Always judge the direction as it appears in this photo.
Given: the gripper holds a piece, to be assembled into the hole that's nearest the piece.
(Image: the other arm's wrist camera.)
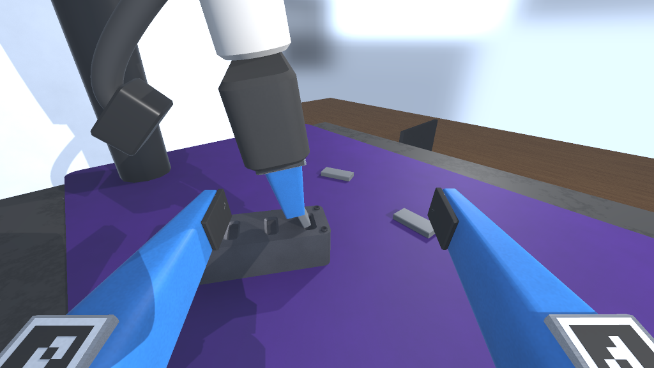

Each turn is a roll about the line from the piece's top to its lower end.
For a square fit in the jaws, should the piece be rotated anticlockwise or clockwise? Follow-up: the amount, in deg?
clockwise, 2.1°

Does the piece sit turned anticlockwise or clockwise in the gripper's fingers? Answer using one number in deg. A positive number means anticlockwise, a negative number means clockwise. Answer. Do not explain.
2.1

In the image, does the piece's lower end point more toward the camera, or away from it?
away
